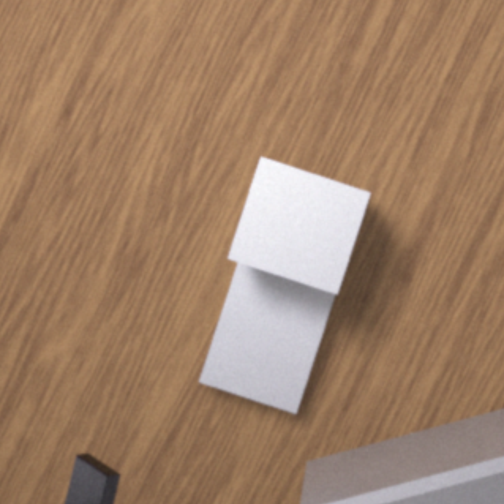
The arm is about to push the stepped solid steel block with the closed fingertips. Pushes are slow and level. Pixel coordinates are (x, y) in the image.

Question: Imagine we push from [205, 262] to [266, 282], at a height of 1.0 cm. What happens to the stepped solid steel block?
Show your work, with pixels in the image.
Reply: In the image, it goes mostly right.
The center of mass is at [293, 254].
The push's line passes below the center of mass.
Pushing right, below the center of mass, turns it counterclockwise.
Answer: It slides, and turns counterclockwise by about 15° (seen from above).
